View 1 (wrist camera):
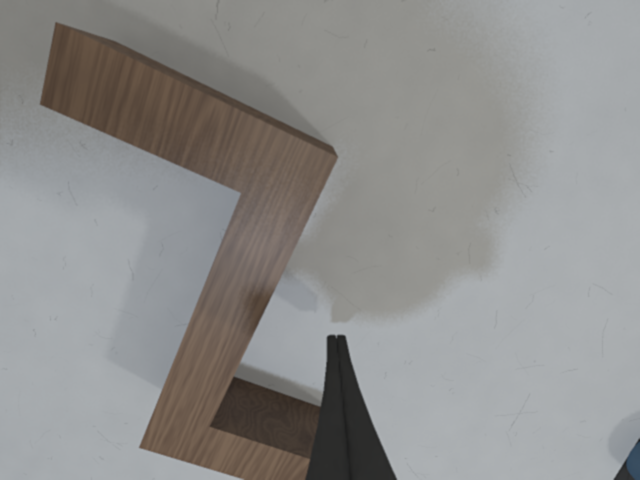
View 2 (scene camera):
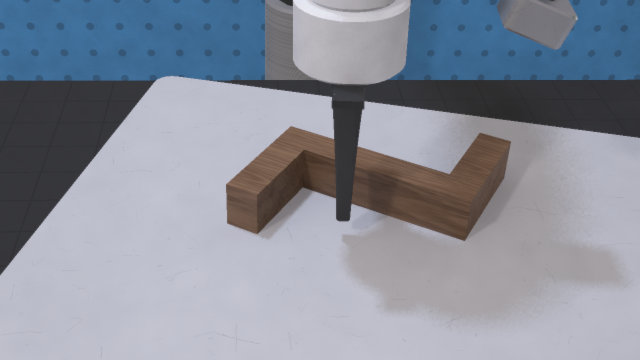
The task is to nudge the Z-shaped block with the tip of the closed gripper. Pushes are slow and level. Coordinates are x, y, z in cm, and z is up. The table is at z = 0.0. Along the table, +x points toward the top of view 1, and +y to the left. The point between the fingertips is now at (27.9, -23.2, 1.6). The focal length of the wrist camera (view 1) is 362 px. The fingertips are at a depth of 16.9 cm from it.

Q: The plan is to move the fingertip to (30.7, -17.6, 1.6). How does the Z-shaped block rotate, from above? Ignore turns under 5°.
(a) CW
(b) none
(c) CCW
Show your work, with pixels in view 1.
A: The push goes from (336, 341) to (210, 288).
In view 1, it goes mostly left.
The center of mass is at (232, 302).
The push's line passes through the center of mass.
Pushing left, through the center of mass, slides it with almost no turn.
Answer: b
